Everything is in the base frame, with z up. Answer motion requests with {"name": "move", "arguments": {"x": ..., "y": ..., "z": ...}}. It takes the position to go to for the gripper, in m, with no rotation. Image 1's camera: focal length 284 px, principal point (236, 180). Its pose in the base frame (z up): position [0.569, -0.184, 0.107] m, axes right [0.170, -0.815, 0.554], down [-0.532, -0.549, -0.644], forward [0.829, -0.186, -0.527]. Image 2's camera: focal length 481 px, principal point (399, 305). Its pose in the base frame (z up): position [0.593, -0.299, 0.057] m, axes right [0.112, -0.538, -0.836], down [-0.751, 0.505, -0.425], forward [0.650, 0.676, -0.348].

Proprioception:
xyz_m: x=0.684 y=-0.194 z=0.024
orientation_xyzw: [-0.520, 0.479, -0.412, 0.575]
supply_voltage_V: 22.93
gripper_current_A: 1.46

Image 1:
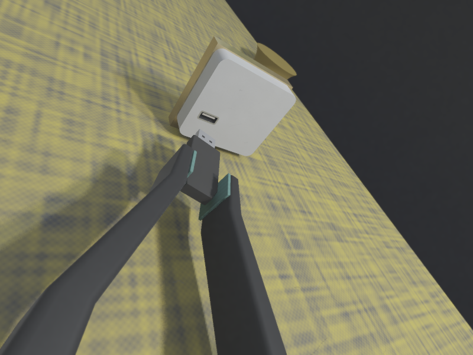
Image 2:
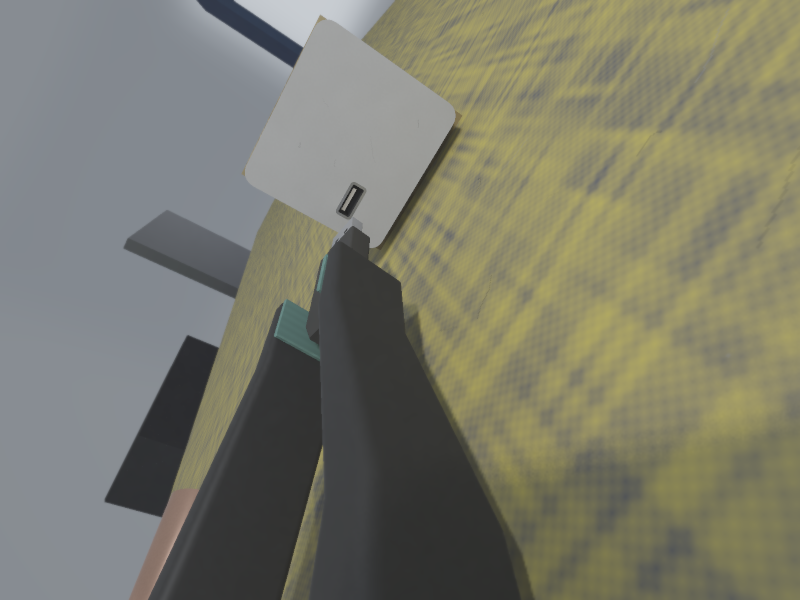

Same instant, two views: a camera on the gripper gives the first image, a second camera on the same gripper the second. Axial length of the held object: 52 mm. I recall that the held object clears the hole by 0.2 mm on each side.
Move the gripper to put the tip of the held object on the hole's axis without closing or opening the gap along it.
{"name": "move", "arguments": {"x": 0.687, "y": -0.200, "z": 0.025}}
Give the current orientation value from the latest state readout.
[-0.520, 0.479, -0.412, 0.575]
